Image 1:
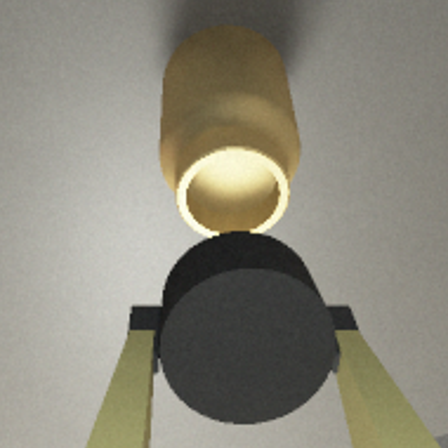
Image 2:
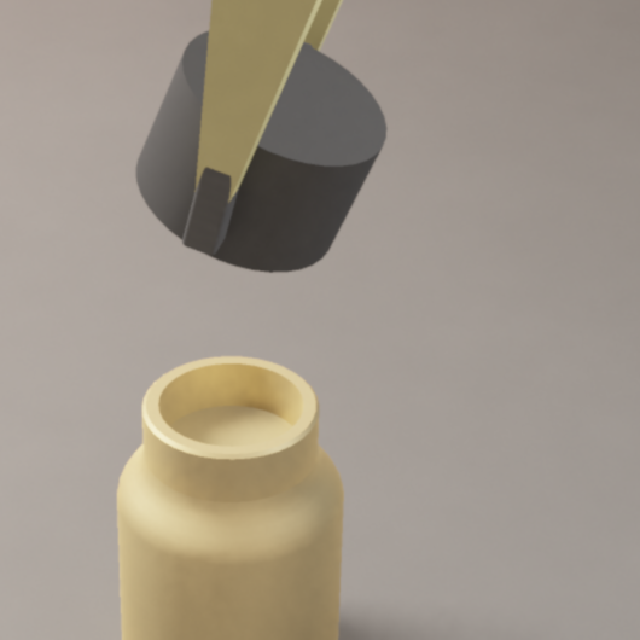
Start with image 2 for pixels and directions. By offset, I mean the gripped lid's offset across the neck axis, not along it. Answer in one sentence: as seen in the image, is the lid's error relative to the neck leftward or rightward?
Its error is rightward.
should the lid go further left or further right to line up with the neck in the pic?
further left
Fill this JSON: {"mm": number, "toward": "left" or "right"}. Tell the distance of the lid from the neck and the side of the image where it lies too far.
{"mm": 0.8, "toward": "right"}
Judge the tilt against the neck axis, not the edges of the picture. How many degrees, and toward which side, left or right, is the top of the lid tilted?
21 degrees, right
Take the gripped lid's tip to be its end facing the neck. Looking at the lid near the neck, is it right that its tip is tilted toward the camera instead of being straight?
No
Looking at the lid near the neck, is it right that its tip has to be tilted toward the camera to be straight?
Yes
